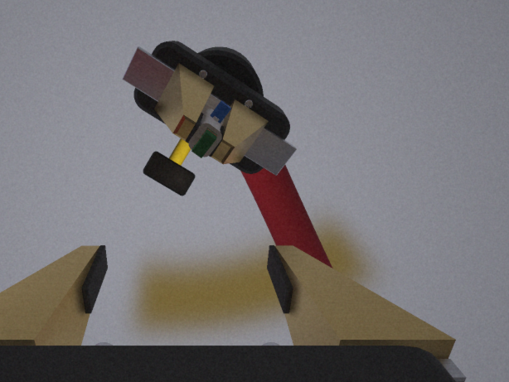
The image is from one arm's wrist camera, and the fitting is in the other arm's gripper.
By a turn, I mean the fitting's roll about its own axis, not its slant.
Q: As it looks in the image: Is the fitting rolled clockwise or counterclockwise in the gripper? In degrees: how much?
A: Clockwise, 5 degrees
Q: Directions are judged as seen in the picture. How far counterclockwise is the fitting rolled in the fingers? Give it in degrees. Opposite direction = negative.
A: -5
